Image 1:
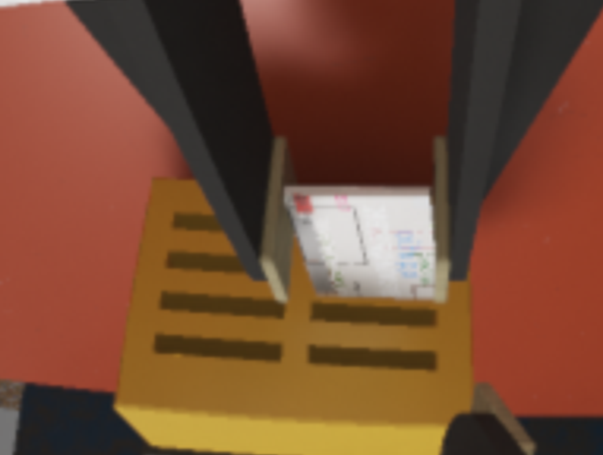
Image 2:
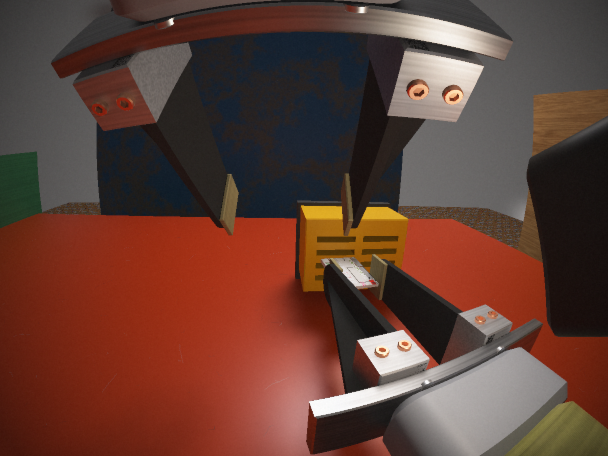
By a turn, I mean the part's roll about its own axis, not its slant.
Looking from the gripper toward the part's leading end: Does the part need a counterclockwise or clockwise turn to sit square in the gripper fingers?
Counterclockwise

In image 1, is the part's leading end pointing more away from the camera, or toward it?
Away
